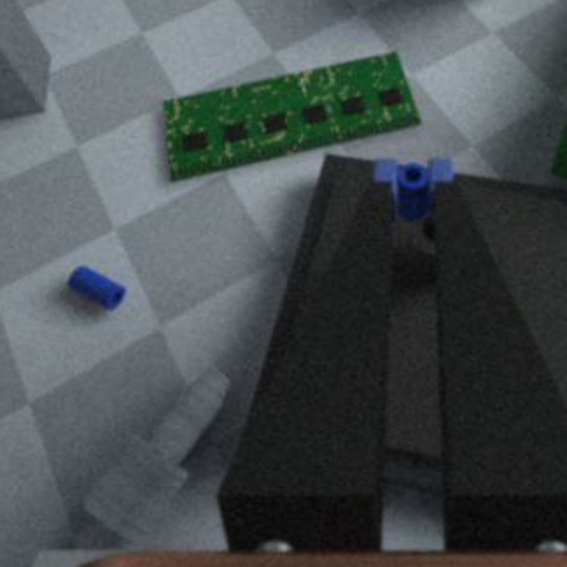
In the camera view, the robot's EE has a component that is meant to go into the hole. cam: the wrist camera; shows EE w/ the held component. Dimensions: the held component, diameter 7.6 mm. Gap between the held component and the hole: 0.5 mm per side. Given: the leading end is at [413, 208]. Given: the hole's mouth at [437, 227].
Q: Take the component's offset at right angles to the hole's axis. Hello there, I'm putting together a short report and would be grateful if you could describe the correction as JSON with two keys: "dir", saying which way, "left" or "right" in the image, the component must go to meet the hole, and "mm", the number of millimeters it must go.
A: {"dir": "right", "mm": 6.7}
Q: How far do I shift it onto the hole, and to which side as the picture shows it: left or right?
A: 6.7 mm to the right
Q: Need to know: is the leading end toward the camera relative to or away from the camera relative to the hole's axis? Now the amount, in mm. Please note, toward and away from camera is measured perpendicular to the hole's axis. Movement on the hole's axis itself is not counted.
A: away, 1.2 mm
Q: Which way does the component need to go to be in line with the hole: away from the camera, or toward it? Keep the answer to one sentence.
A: It needs to go toward the camera.
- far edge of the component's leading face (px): [413, 196]
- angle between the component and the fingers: 70°
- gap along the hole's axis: 7.8 mm
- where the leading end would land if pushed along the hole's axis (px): [413, 222]
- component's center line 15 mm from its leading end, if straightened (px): [413, 179]
